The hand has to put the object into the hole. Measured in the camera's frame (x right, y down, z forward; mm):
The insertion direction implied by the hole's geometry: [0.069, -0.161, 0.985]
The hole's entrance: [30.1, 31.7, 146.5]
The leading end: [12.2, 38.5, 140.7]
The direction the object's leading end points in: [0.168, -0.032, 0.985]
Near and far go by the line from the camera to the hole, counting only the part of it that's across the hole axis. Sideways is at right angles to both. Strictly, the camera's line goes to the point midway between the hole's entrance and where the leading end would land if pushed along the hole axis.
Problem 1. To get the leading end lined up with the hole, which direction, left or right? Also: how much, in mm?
Right, 18.2 mm

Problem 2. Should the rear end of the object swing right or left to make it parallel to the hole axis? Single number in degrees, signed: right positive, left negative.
4

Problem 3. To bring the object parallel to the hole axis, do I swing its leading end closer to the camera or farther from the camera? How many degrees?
Closer, 8°

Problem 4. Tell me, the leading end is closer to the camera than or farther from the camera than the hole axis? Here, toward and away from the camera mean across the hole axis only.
Farther
